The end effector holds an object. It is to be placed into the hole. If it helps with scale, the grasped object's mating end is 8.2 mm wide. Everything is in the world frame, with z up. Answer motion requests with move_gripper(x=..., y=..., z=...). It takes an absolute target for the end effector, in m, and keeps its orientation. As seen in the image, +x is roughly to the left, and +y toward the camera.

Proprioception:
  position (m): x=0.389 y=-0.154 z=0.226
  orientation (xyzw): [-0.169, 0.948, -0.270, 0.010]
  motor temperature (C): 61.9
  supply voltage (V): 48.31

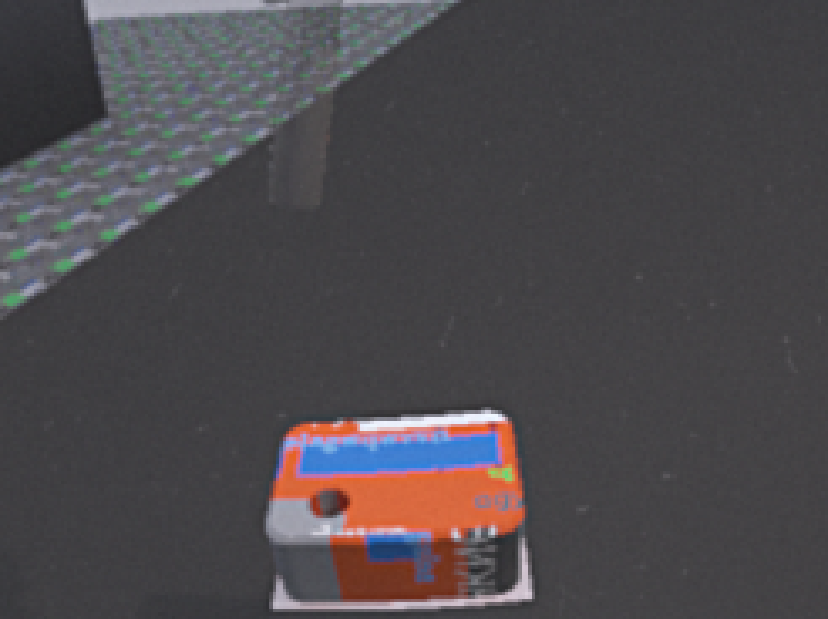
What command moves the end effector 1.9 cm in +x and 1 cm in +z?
move_gripper(x=0.408, y=-0.154, z=0.236)

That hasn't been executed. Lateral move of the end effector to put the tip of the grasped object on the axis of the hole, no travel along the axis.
move_gripper(x=0.393, y=-0.163, z=0.226)

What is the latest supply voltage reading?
48.31 V
